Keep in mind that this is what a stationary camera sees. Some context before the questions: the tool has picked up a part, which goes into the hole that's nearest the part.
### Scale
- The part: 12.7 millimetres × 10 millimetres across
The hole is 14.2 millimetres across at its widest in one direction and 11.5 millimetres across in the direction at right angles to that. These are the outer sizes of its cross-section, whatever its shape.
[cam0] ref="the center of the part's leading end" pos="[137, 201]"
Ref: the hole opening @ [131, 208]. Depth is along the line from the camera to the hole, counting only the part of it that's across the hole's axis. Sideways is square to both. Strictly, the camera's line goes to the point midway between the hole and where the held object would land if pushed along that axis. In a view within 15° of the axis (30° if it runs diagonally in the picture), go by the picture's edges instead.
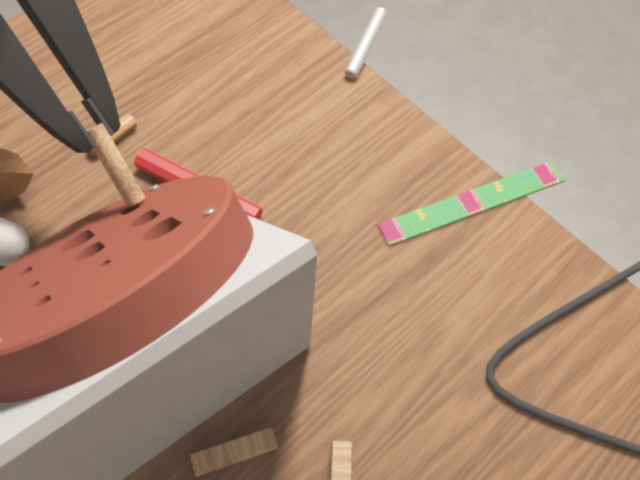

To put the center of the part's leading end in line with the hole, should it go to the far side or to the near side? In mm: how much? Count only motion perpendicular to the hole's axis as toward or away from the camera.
Can't tell exactly from this view: probably between 5.0 mm to the near side and 5.0 mm to the far side. I'd look again from closer, or from another side.
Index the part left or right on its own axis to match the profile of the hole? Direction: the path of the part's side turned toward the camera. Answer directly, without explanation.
Left
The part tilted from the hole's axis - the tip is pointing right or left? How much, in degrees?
0 degrees
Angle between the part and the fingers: 6 degrees
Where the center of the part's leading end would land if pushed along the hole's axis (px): [138, 203]
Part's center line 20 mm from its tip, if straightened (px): [119, 171]
